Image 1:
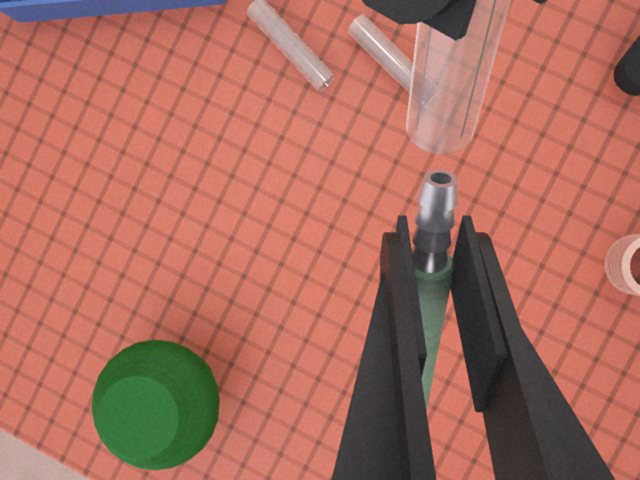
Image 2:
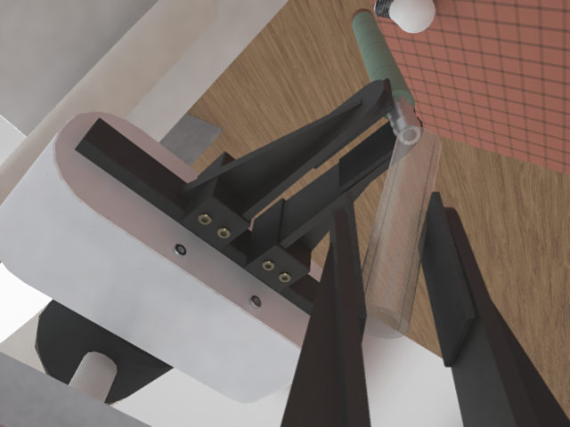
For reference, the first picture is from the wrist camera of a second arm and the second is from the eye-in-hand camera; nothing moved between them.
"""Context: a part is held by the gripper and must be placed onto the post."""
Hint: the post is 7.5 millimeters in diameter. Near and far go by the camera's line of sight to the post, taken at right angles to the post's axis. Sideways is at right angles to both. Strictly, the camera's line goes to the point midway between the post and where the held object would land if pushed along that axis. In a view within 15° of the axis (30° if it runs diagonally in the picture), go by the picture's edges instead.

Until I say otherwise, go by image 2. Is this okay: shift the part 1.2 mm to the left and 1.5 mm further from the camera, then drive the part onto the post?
No. Tilt the part's back end 22° to the right and 4° nearer to the camera, pivoting on its leading end. Then make that move, and push it straight on.
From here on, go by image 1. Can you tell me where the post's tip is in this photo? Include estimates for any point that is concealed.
x=440, y=178
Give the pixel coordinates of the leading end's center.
x=439, y=128
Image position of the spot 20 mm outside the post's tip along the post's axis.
x=457, y=67
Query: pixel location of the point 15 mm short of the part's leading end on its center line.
x=453, y=59
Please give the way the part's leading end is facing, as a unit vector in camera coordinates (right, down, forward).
[0.05, 0.48, 0.87]
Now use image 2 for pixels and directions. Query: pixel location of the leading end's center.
x=418, y=143
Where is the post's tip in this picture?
x=409, y=135
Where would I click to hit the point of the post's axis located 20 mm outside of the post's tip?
x=425, y=173
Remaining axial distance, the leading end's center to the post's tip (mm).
8.8 mm
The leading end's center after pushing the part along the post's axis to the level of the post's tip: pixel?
x=412, y=128
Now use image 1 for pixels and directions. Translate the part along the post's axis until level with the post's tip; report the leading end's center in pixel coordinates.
x=433, y=173
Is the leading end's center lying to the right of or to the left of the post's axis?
Left
